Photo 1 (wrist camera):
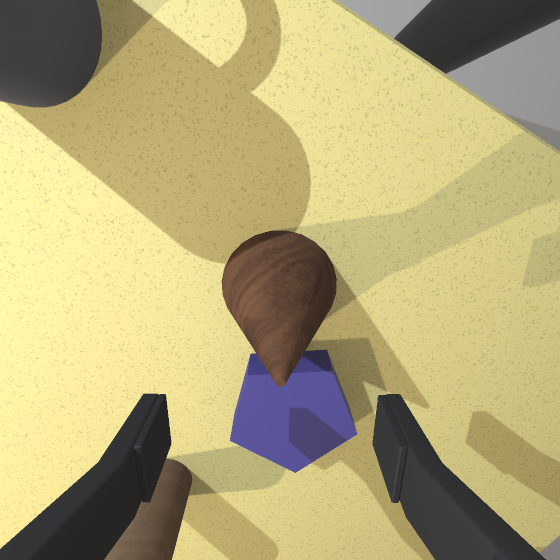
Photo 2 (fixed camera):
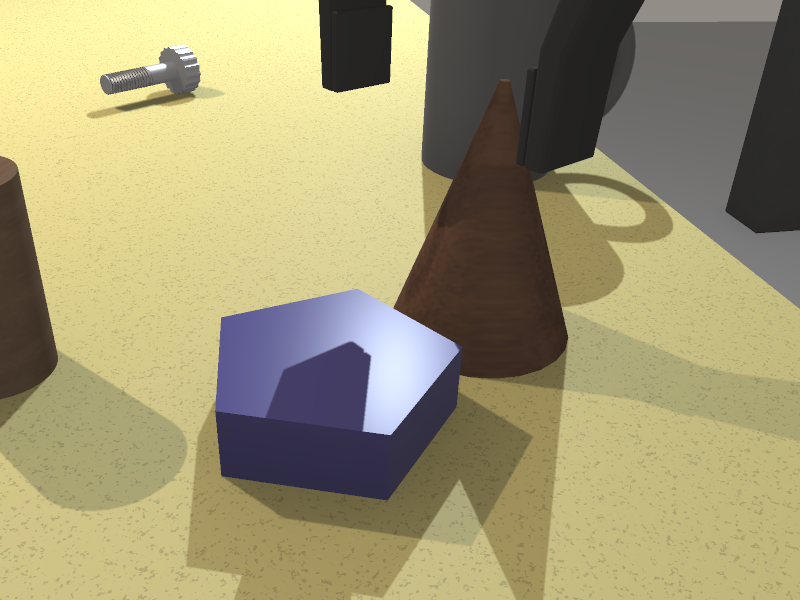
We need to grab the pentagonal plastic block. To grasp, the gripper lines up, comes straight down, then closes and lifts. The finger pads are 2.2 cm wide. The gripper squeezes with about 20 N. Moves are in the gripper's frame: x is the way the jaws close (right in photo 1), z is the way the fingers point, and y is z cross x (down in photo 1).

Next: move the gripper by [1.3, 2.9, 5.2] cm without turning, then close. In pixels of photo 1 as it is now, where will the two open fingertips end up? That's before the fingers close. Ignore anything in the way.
[227, 394] and [368, 394]

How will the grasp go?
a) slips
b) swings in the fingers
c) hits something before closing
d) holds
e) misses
e

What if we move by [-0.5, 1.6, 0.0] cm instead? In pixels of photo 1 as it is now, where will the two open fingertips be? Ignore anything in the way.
[160, 454] and [358, 454]

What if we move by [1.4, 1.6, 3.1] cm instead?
[221, 399] and [383, 400]

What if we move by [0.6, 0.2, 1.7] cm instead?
[197, 393] and [378, 394]

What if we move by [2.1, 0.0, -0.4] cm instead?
[226, 426] and [437, 427]
